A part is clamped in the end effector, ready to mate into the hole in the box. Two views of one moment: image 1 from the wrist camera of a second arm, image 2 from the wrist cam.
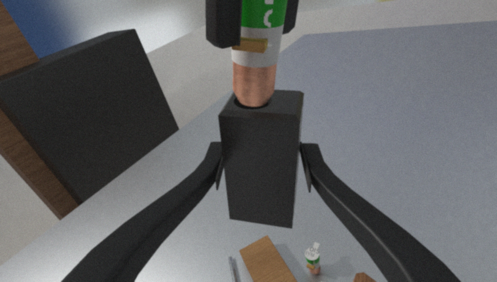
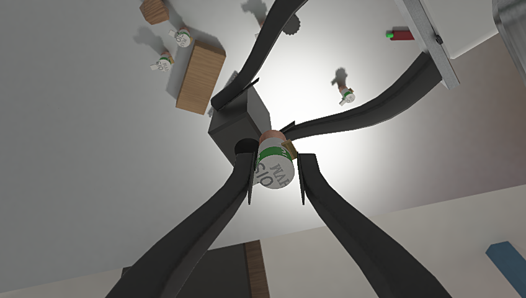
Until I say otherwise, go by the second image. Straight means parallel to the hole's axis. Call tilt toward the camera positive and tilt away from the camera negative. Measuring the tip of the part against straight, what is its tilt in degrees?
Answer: -4°
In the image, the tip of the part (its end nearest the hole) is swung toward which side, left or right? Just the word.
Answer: right
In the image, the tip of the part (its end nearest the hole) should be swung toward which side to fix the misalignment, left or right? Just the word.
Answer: left
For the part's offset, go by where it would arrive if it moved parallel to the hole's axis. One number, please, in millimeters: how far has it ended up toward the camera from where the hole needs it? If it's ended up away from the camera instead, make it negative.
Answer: +12 mm
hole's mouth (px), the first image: (252, 100)
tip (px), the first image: (252, 99)
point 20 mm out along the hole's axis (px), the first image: (251, 53)
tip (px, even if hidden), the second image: (272, 138)
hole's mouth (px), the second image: (248, 150)
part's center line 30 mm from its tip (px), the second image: (274, 166)
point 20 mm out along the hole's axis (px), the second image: (248, 169)
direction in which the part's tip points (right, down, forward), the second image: [-0.01, -0.44, 0.90]
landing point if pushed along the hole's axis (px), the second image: (271, 131)
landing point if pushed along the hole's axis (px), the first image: (253, 121)
